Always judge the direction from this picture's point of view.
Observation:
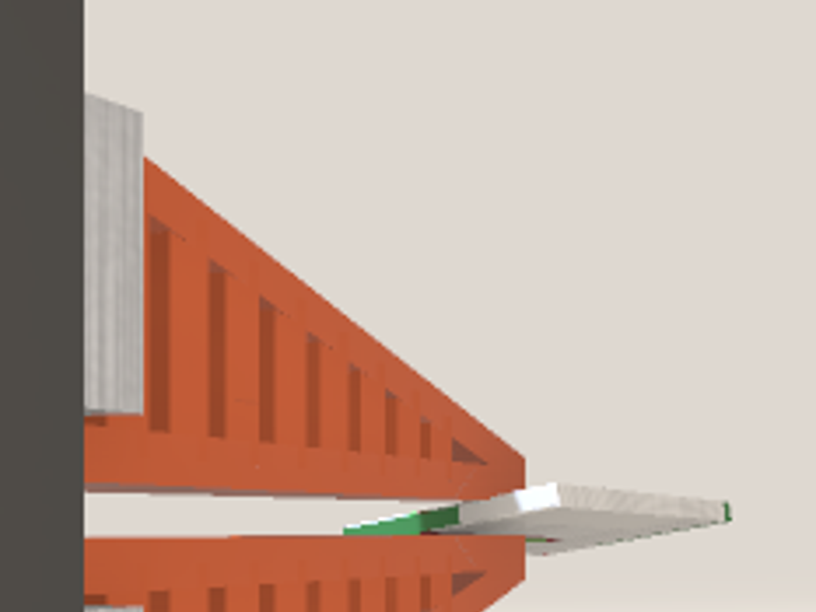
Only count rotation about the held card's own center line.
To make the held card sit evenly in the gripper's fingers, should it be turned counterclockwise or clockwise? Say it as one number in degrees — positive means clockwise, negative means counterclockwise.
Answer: +9

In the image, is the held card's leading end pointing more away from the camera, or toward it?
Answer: Away

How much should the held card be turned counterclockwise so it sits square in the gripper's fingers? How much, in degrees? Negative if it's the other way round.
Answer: -9
